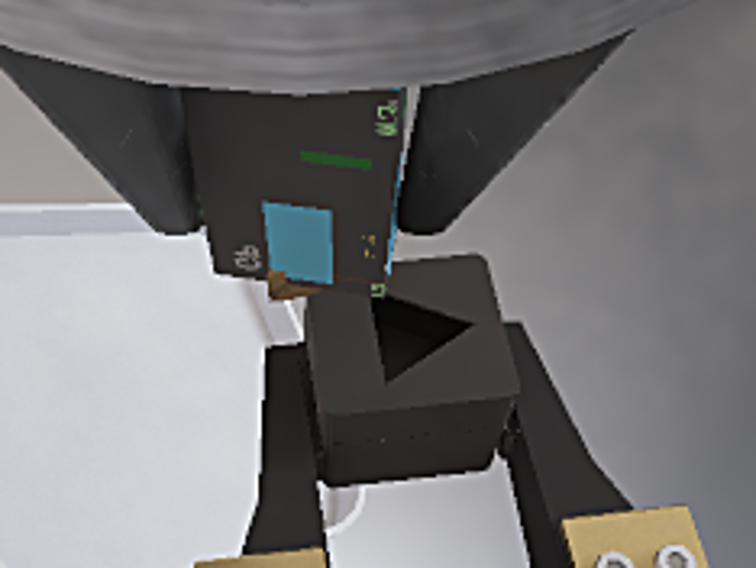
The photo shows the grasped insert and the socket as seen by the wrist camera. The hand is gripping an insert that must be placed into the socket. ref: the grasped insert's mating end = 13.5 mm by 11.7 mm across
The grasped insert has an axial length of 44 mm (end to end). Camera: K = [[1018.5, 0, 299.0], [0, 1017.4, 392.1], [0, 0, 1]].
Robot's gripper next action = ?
Swing the insert's rear end 3° farther from the camera, pivoting on its leading end. Turn it 18° counterclockwise, as seen from its rear end. Move the insert 15 mm right and 5 mm closer to the camera. Then push it straight in.
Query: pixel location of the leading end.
(308, 284)
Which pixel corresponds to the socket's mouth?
(408, 330)
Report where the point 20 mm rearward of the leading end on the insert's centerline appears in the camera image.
(302, 195)
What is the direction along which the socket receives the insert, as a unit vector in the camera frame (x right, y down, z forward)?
[0.00, 0.50, 0.87]
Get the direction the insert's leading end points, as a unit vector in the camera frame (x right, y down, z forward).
[0.04, 0.45, 0.89]
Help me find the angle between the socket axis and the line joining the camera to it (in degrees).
34
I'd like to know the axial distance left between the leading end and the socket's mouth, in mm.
3
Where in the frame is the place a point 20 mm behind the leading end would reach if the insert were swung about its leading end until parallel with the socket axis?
(309, 190)
